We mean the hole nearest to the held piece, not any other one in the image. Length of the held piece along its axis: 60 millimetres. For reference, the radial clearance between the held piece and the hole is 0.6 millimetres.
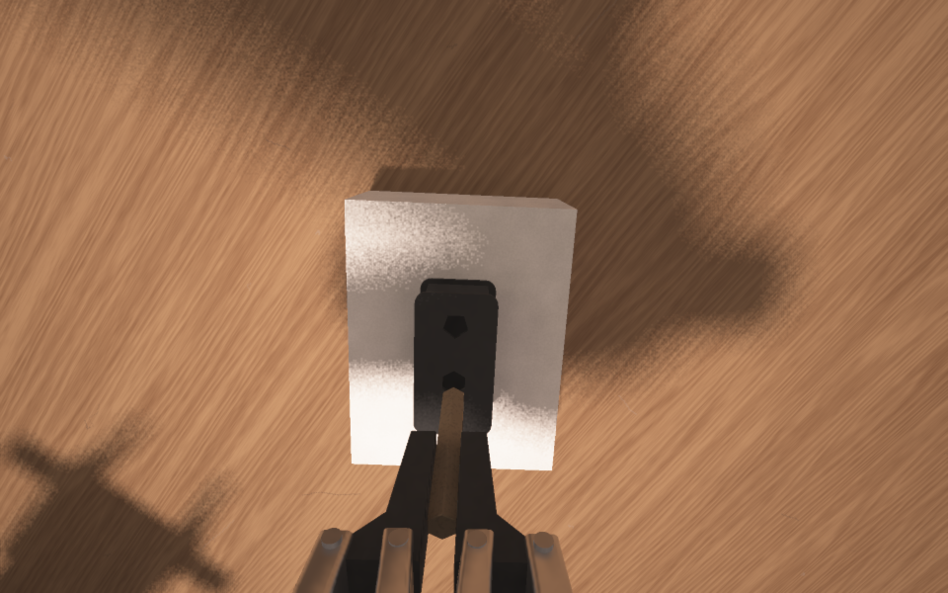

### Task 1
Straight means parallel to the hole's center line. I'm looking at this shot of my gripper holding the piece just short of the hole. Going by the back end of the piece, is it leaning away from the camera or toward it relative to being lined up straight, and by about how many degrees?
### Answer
Away from the camera, 5°
